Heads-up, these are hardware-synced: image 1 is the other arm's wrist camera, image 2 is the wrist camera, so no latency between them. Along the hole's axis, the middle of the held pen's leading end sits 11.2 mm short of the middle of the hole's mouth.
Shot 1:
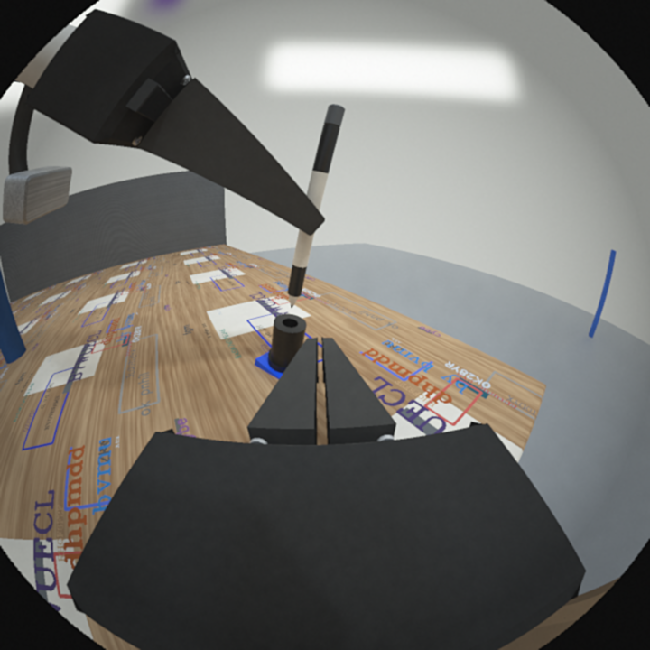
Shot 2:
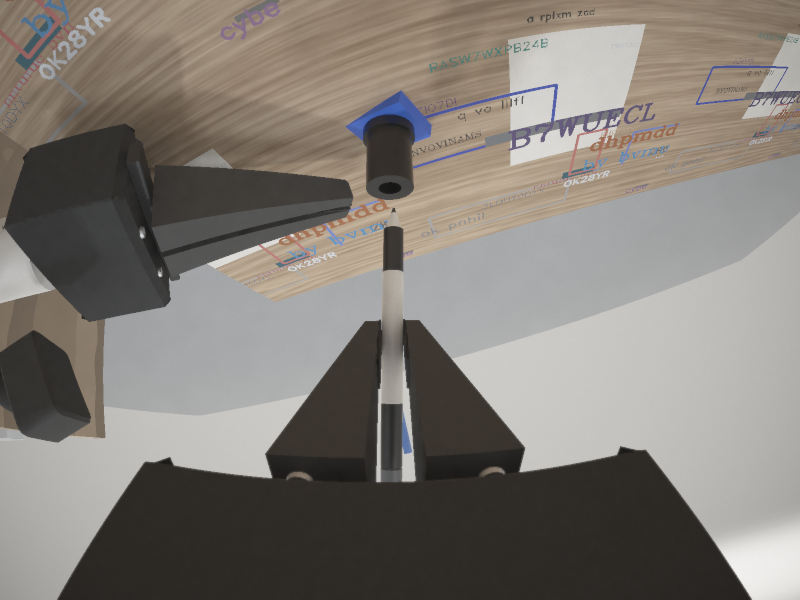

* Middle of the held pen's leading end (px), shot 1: [291, 307]
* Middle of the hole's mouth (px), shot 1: [290, 322]
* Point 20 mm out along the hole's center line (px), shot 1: [293, 297]
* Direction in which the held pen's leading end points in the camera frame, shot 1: [-0.22, 0.80, 0.55]
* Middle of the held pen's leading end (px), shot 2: [393, 208]
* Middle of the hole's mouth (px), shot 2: [389, 188]
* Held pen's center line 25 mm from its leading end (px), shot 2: [393, 257]
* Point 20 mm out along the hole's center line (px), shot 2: [390, 224]
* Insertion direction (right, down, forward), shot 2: [-0.03, -0.97, 0.24]
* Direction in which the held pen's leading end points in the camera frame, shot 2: [0.01, -0.98, 0.22]
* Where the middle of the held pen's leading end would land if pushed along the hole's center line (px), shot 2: [393, 188]
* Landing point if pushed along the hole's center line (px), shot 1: [289, 321]
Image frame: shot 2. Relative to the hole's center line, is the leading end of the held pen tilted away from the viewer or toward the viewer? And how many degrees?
1° toward
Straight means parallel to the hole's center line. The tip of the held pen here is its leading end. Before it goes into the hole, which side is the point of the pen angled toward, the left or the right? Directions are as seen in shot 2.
It's angled toward the right.
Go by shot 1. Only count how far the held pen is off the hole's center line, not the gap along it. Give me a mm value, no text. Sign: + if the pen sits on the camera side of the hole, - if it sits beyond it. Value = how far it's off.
-2
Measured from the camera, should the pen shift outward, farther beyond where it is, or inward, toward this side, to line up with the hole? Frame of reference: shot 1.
Inward
